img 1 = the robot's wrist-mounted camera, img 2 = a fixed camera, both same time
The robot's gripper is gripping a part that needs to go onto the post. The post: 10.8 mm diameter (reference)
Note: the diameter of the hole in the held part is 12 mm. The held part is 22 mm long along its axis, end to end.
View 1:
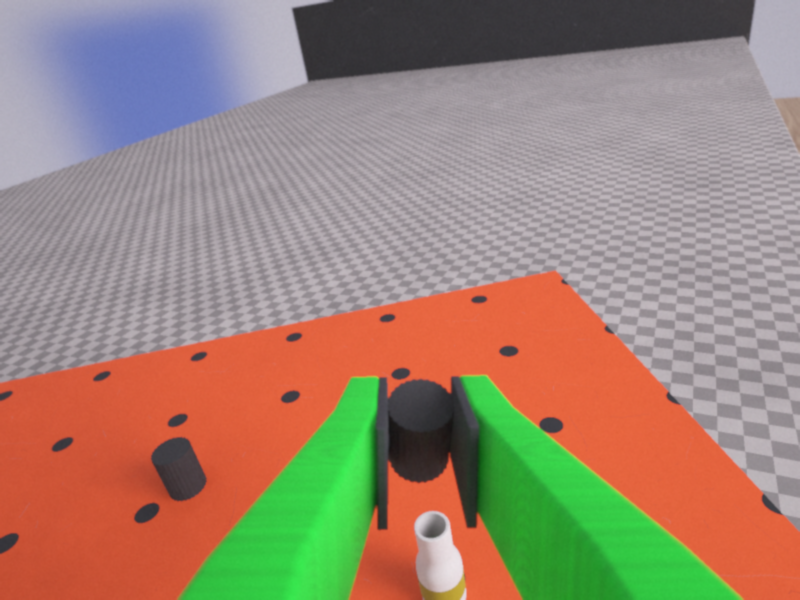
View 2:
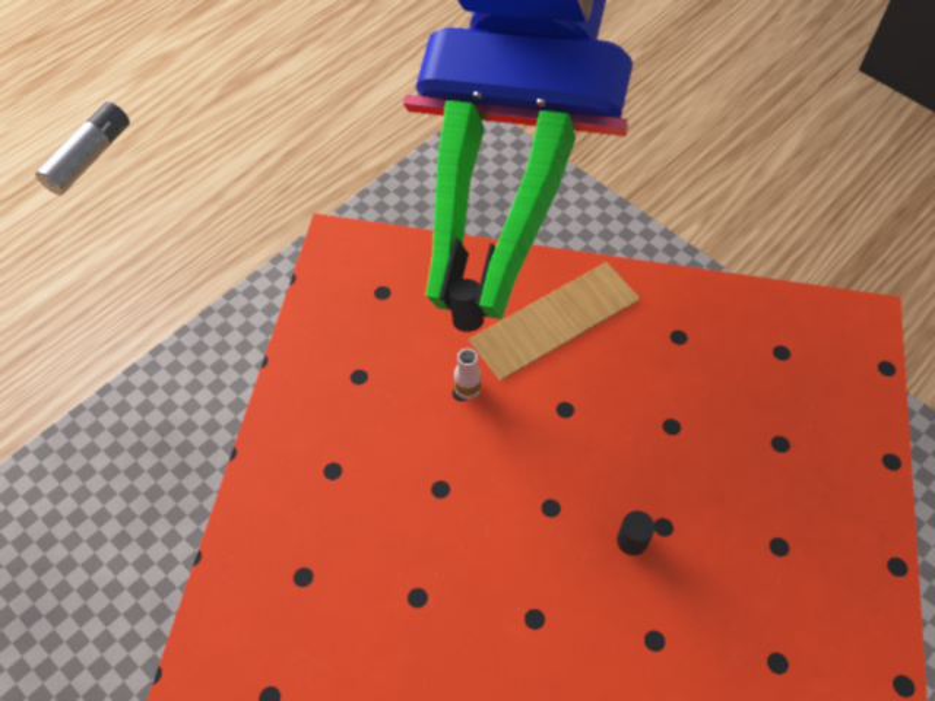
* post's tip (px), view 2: (467, 356)
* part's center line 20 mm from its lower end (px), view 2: (465, 292)
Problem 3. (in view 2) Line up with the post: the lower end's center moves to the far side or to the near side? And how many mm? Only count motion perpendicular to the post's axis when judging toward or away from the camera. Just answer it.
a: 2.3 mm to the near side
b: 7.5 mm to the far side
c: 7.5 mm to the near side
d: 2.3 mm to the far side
a
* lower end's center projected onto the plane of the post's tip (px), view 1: (432, 532)
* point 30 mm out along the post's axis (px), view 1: (418, 454)
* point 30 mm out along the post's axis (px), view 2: (467, 326)
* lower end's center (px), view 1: (418, 455)
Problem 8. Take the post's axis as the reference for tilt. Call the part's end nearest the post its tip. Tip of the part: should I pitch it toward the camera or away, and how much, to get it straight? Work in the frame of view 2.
Away, 13°
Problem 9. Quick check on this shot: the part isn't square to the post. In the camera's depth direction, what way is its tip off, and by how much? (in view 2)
Toward the camera, 13°
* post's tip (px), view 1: (431, 525)
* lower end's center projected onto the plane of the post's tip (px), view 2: (468, 353)
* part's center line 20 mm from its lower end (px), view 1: (420, 409)
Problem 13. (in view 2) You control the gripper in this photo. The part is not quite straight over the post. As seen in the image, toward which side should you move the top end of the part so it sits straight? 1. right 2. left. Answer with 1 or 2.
1
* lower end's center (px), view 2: (468, 321)
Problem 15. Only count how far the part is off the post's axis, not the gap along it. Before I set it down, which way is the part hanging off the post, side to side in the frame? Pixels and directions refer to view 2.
Right
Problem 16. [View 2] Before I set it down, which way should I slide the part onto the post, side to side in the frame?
Left
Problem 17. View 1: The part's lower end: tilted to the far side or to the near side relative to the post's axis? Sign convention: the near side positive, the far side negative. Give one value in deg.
-12
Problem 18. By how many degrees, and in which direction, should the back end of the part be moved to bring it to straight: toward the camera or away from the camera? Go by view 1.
12°, away from the camera
